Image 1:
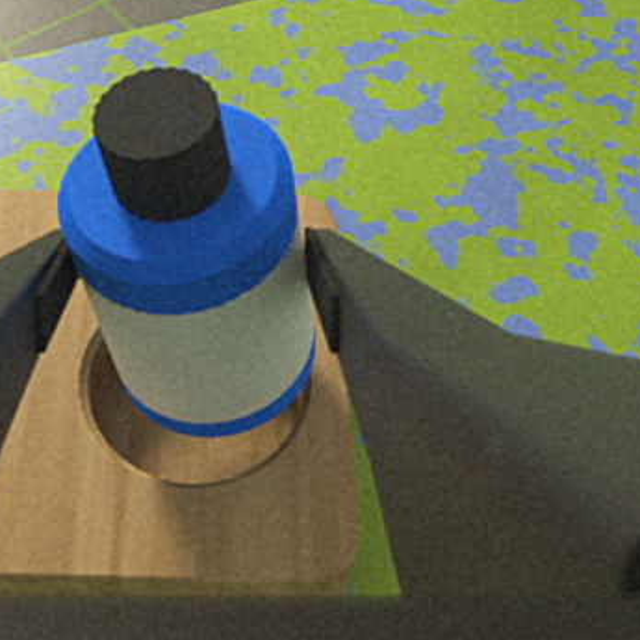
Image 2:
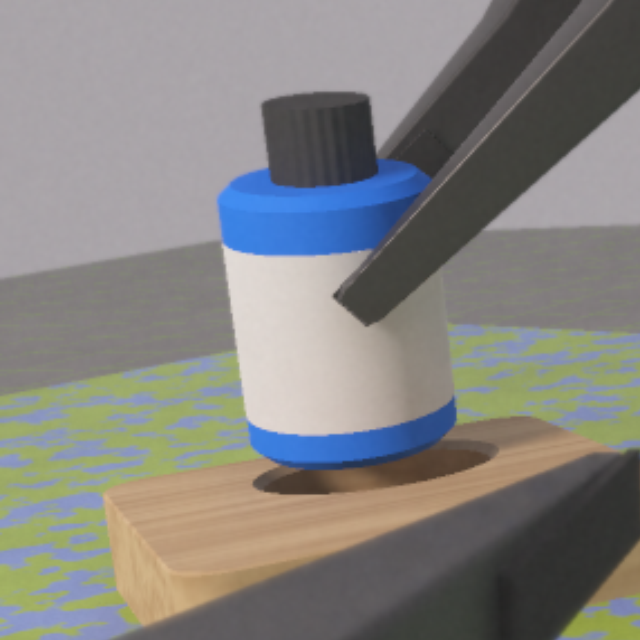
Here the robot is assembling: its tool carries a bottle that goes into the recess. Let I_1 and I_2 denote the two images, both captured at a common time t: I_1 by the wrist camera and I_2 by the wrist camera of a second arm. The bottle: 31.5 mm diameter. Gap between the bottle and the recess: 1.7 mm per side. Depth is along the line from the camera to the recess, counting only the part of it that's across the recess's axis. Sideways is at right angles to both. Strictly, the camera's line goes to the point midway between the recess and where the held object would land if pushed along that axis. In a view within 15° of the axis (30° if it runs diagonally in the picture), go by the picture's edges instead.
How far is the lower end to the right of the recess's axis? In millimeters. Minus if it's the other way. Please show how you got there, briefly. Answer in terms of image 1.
Lower end at (218, 352), recess at (195, 376)
Gap along the axis ≈ 4.1 mm
Pushed straight in, it lands at (217, 365)
Its miss has a component of 22.7 px to the right
Scale that way ≈ 6.16 px/mm
Offset = 22.7 / 6.16 = 3.7 mm
Final answer: 3.7
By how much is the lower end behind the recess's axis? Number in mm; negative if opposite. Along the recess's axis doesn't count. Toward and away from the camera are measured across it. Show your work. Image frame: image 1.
Image 1: lower end at (218, 352), recess at (195, 376)
Image 2: lower end at (356, 439), recess at (378, 465)
Let g be the gap along the axis, d the offset away from image 1's camera, and s the offset to the right in image 1
s ≈ 3.7 mm
In image 1 it looks 3.6 mm out along the axis: 0.49 g + 0.87 d - 0.02 s = 3.6
In image 2 it looks 4.6 mm out along the axis: 0.98 g - 0.05 d + 0.18 s = 4.6
Solving: g = 4.1 mm, d = 1.9 mm
Final answer: 1.9
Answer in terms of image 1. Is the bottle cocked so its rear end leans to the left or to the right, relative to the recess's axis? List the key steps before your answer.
Lower end at (218, 352)
50 mm back along its center line: (162, 141)
If it were straight, that would be at (220, 146)
The difference has a component of 58.1 px to the left
At about 8.01 px/mm, that's 58.1 / 8.01 = 7.3 mm
Its rear end leans asin(7.3 / 50) = 8° that way, so its lower end points to the right
Final answer: Left
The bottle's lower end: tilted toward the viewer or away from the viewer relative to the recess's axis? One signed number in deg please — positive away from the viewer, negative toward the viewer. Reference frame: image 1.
-2
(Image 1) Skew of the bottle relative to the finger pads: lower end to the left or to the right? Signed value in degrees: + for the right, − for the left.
8
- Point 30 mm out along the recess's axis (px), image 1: (193, 270)
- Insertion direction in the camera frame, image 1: [0.00, 0.65, 0.76]
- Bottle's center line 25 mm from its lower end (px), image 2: (338, 290)
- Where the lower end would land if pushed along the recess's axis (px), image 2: (360, 464)
